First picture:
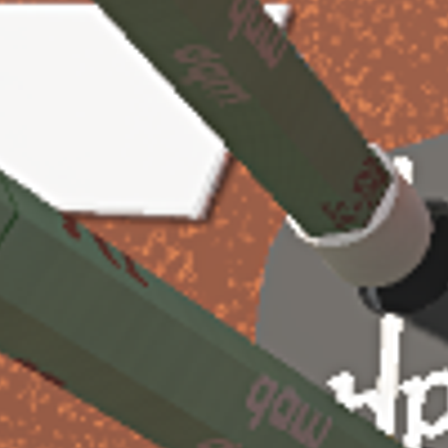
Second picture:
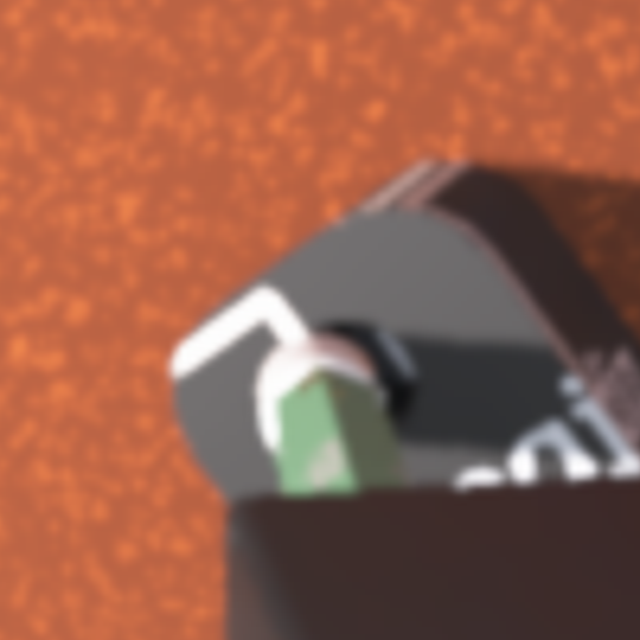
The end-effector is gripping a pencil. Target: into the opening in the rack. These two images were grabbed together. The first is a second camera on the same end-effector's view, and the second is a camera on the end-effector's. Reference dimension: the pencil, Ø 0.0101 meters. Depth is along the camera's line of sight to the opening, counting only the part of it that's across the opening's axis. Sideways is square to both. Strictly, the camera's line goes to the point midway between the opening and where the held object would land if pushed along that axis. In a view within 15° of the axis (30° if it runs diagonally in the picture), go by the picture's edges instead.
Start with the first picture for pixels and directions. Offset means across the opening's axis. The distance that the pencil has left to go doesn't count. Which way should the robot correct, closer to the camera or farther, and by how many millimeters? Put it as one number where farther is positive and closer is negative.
-2.5 mm

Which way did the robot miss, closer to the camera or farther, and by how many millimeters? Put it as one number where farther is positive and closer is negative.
+2.5 mm

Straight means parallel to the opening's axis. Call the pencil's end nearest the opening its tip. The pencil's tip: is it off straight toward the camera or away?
Away, by 16°.

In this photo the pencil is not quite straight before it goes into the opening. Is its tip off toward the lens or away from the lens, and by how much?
Away from the lens, 16°

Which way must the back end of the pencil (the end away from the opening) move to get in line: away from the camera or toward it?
Away from the camera
